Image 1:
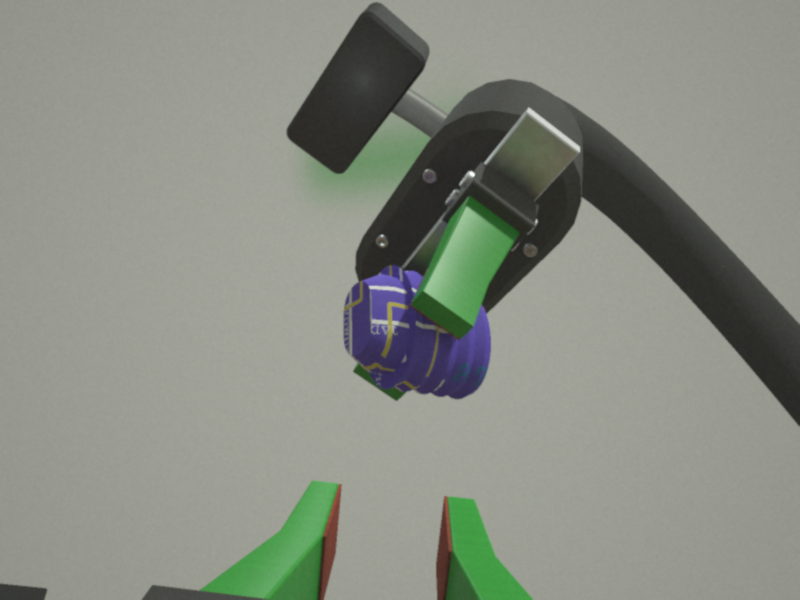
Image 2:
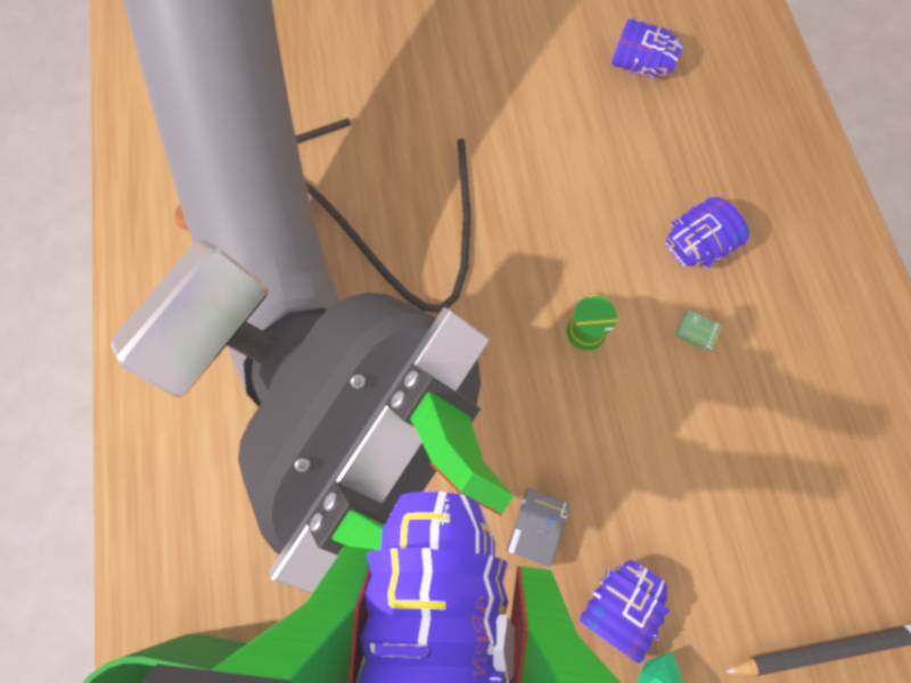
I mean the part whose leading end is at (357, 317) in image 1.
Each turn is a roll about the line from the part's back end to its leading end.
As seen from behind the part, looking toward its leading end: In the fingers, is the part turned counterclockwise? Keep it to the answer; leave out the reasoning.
yes

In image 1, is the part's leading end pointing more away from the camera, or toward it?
toward

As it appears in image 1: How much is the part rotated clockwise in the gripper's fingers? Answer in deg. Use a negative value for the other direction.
17.5
